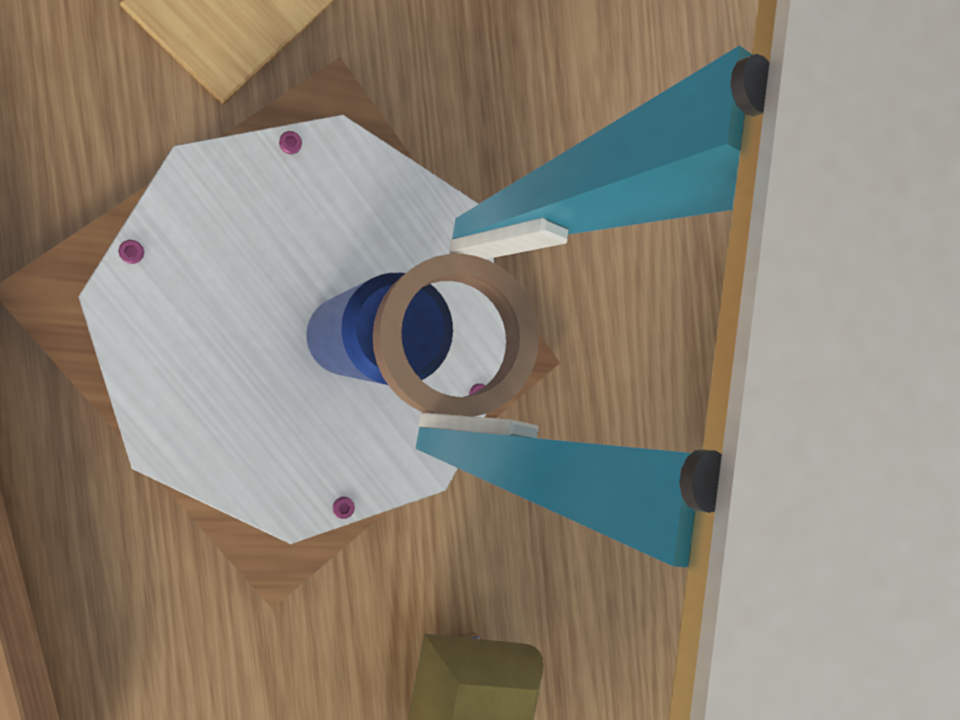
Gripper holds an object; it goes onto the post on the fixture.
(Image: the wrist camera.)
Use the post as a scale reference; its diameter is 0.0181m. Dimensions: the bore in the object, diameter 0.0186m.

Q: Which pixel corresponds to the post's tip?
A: [401, 328]
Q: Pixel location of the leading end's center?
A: [450, 339]
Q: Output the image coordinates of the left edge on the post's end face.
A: [356, 328]
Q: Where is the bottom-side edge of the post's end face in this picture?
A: [401, 373]
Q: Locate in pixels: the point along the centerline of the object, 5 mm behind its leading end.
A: [459, 335]
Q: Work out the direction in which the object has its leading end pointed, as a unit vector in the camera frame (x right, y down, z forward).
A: [-0.31, 0.08, 0.95]
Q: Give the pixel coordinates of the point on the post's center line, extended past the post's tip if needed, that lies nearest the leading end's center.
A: [402, 328]
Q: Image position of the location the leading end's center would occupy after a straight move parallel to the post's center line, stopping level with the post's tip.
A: [448, 339]
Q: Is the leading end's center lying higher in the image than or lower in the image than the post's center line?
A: Lower
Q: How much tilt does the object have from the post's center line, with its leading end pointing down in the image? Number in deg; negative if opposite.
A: +5
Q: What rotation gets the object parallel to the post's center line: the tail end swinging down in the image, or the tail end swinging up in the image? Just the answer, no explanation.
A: Down
